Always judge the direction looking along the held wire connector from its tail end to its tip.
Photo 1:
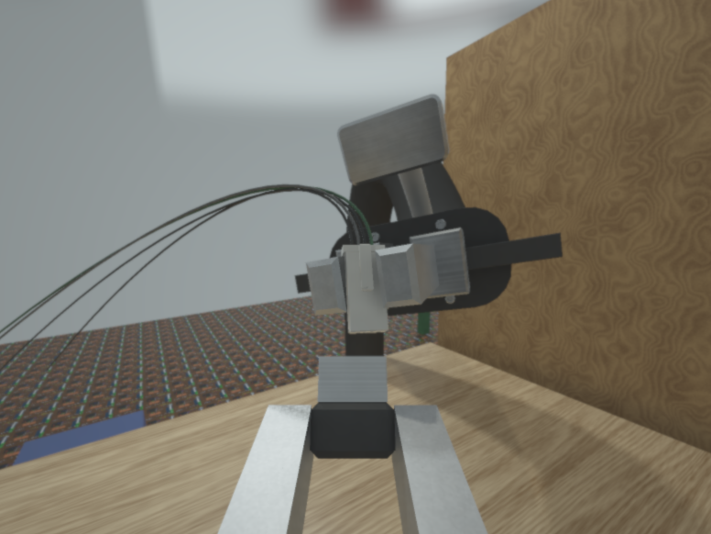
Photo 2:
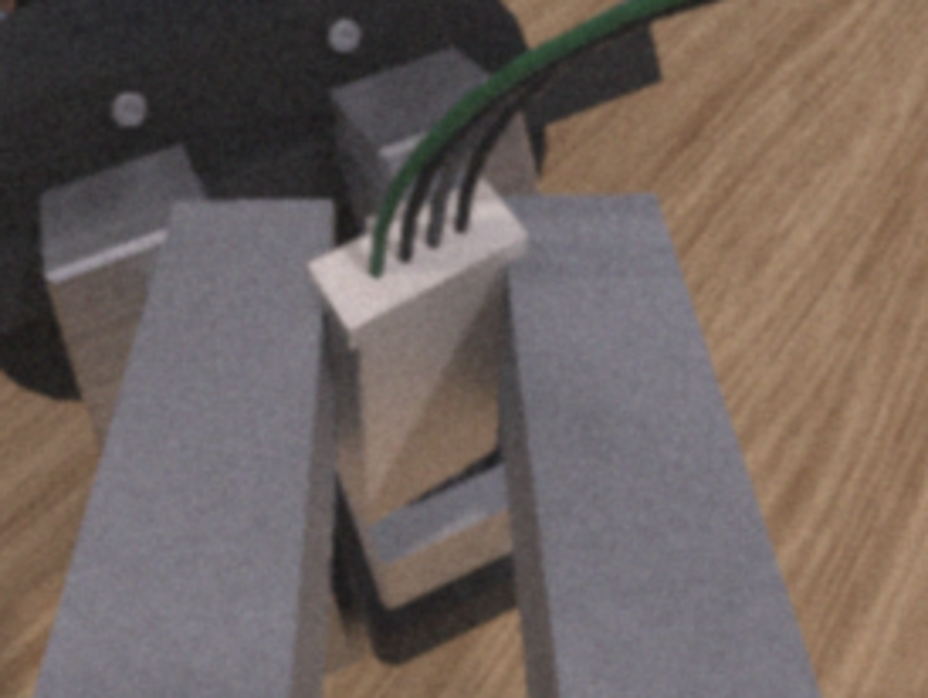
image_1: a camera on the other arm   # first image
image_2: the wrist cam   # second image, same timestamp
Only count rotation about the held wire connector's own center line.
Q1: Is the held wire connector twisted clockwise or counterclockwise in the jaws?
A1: counterclockwise
